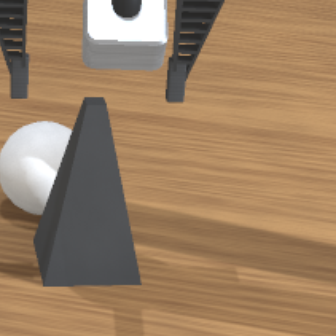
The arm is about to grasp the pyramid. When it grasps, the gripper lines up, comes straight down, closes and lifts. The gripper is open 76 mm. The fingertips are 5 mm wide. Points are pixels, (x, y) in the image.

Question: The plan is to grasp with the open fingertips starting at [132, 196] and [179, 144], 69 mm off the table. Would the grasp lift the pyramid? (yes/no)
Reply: no
